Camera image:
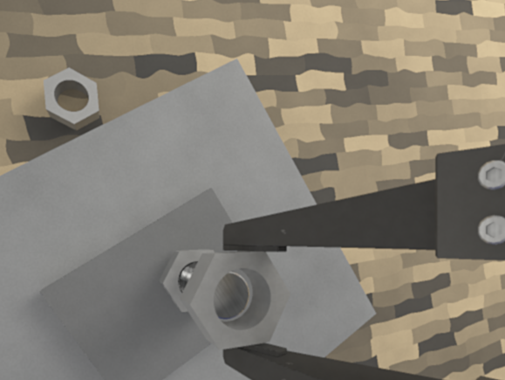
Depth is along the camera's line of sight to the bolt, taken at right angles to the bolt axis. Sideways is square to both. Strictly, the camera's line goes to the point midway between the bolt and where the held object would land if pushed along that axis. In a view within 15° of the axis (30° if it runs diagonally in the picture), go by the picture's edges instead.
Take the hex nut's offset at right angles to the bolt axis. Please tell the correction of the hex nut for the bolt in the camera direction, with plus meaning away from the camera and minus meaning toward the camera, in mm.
+1.8 mm
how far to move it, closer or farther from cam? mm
farther, 1.8 mm
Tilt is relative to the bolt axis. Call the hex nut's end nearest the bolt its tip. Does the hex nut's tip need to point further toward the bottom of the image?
No
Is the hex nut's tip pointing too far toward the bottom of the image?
Yes
